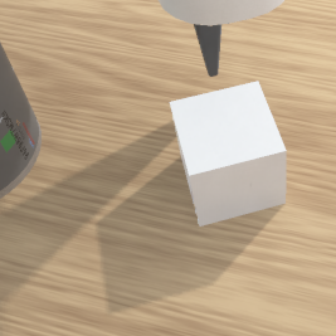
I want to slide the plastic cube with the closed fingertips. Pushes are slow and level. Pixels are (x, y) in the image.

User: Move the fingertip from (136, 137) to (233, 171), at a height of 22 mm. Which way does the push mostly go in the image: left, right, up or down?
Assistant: right

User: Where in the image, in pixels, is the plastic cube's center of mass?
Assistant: (228, 153)

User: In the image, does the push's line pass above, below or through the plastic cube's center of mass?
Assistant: Below it

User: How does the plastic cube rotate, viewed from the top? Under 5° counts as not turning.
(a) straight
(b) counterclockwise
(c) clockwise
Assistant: b
